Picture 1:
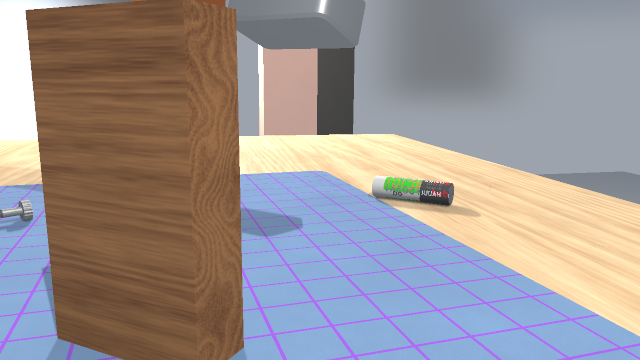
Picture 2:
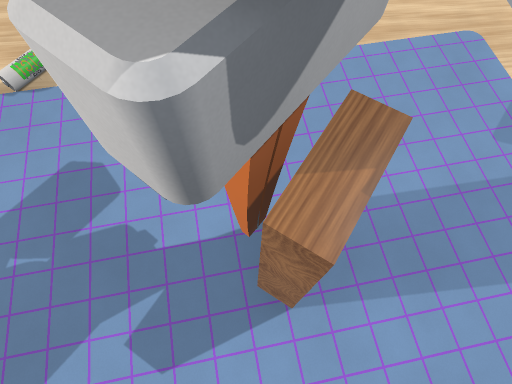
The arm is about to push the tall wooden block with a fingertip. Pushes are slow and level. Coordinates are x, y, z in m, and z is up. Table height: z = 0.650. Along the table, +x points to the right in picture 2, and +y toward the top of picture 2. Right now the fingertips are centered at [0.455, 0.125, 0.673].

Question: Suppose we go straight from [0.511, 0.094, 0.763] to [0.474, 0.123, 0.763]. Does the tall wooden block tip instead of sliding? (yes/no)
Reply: yes
